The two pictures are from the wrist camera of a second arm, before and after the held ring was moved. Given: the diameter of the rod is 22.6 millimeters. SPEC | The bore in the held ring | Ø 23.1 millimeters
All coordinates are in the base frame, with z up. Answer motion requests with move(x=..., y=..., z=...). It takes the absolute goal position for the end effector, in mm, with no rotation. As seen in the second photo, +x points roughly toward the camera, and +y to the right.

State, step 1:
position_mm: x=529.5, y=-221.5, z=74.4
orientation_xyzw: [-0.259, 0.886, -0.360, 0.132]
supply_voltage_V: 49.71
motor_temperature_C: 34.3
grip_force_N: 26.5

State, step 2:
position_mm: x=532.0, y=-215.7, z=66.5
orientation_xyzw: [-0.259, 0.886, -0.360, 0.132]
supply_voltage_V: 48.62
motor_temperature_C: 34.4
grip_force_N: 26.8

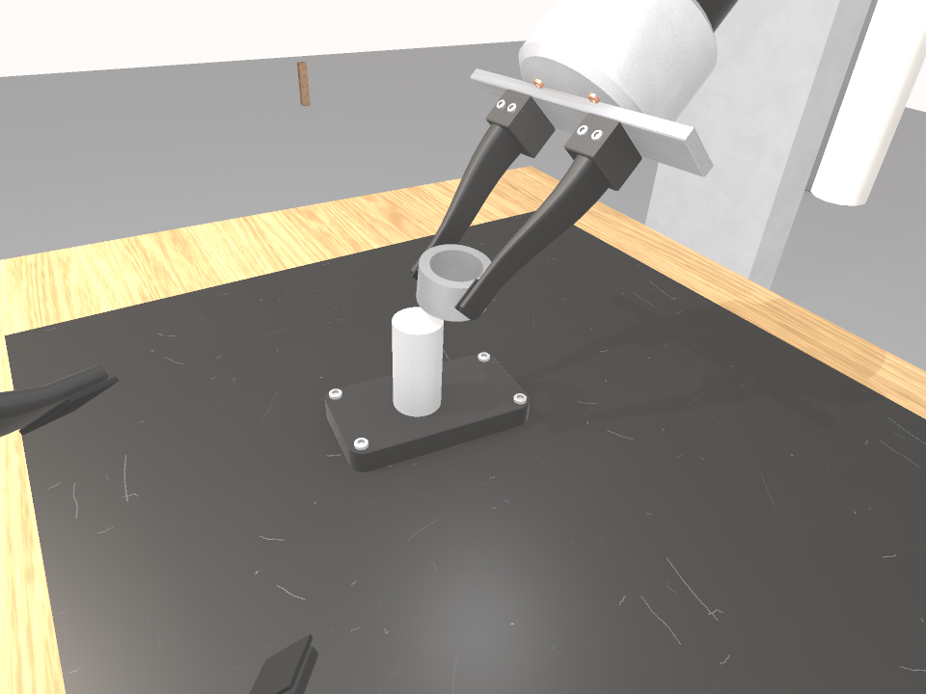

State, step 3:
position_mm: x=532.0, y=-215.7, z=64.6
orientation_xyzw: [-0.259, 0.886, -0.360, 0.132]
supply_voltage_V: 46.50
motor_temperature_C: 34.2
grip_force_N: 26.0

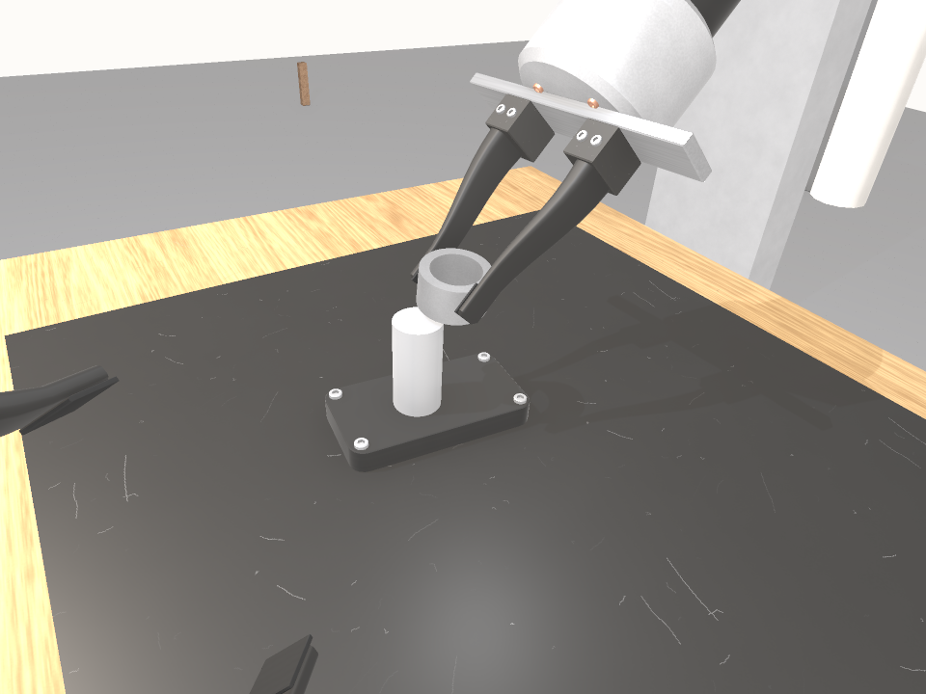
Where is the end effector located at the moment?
x=532.0, y=-215.7, z=64.6
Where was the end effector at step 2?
x=532.0, y=-215.7, z=66.5
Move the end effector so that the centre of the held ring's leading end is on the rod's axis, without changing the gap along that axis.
move(x=542.0, y=-230.4, z=64.6)
